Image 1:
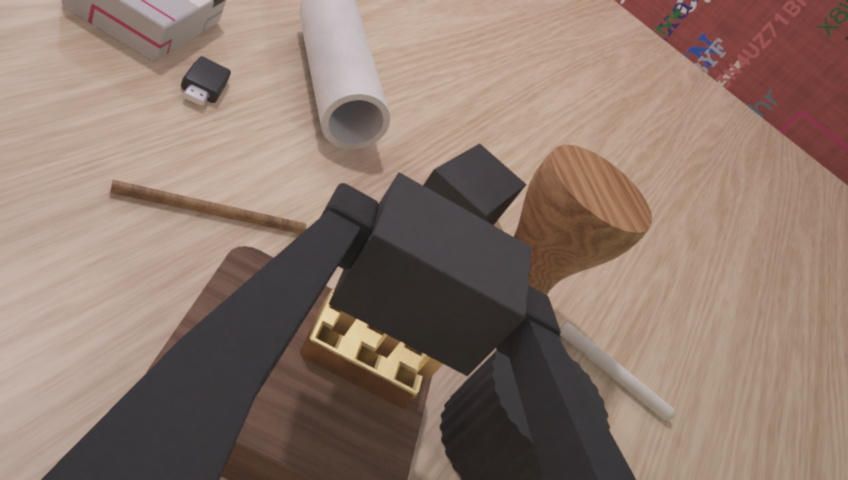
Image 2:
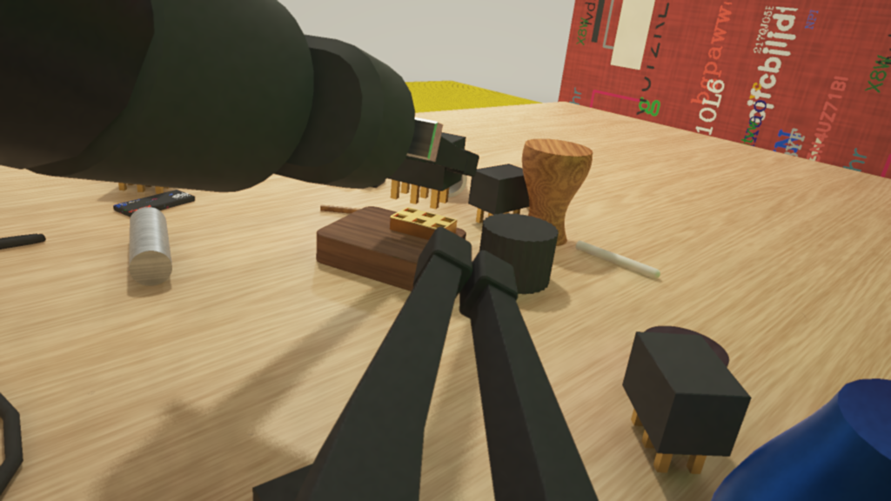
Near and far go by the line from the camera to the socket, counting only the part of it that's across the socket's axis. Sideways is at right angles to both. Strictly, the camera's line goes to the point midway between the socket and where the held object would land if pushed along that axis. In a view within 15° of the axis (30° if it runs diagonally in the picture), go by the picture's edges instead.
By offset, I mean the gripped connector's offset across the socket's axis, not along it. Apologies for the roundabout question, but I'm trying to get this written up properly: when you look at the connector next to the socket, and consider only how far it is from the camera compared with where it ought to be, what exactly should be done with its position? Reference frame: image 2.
Move it farther from the camera
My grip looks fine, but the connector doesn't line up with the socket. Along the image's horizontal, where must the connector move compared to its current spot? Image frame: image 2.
To the right of it.
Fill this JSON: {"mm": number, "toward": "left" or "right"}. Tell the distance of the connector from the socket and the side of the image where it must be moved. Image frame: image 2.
{"mm": 3.6, "toward": "right"}
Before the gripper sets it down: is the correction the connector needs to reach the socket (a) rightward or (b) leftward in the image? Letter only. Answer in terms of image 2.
a
